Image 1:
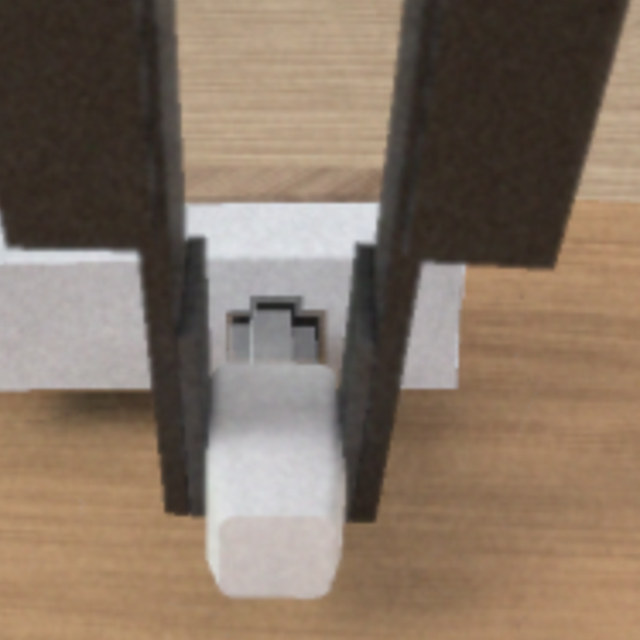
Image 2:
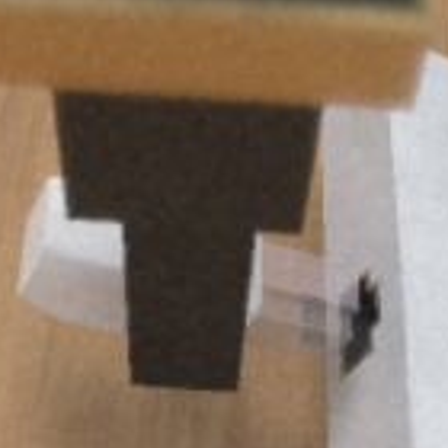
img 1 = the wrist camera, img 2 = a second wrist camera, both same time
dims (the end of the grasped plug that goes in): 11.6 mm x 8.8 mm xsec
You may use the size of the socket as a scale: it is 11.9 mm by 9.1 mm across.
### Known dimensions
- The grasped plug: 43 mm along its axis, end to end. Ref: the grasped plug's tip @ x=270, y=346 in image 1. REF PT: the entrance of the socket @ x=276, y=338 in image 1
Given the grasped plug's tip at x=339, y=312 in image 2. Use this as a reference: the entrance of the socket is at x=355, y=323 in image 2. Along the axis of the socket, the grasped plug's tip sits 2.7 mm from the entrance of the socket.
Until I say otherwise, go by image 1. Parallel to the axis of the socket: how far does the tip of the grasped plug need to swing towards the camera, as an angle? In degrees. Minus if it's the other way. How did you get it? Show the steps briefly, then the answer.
If it were straight, the grasped plug would be seen about 31° from end-on
It's seen about 32° from end-on
Its tail end leans 32 - 31 = 1° further from the camera, so its tip points nearer to the camera
So: -1

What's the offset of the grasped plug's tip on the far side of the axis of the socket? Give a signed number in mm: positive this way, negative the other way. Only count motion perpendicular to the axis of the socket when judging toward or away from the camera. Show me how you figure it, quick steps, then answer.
Image 1: tip at x=270, y=346, socket at x=276, y=338
Image 2: tip at x=339, y=312, socket at x=355, y=323
Let g be the gap along the axis, d the offset away from image 1's camera, and s the offset to the right in image 1
s ≈ -0.8 mm
In image 1 it looks 1.1 mm out along the axis: 0.51 g + 0.86 d = 1.1
In image 2 it looks 2.5 mm out along the axis: 0.9 g + 0.36 d - 0.24 s = 2.5
Solving: g = 2.7 mm, d = -0.3 mm
So: -0.3

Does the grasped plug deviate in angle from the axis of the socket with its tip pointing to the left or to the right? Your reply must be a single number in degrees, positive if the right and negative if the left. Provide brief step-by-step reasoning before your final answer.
Tip at x=270, y=346
30 mm back along its center line: x=273, y=483
If it were straight, that would be at x=263, y=481
The difference has a component of 10.2 px to the right
At about 8.71 px/mm, that's 10.2 / 8.71 = 1.2 mm
Its tail end leans asin(1.2 / 30) = 2° that way, so its tip points to the left
So: -2

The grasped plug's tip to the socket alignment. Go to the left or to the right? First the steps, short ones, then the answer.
Tip at x=270, y=346, socket at x=276, y=338
Gap along the axis ≈ 2.7 mm
Pushed straight in, it lands at x=270, y=336
Its miss has a component of 5.7 px to the left
Scale that way ≈ 7.32 px/mm
Offset = 5.7 / 7.32 = 0.8 mm
So: right
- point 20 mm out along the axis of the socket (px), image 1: x=273, y=421
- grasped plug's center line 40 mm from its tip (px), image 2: x=55, y=242
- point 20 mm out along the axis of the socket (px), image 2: x=222, y=284
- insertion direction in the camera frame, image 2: [0.92, 0.26, 0.28]
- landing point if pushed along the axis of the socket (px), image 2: x=356, y=317
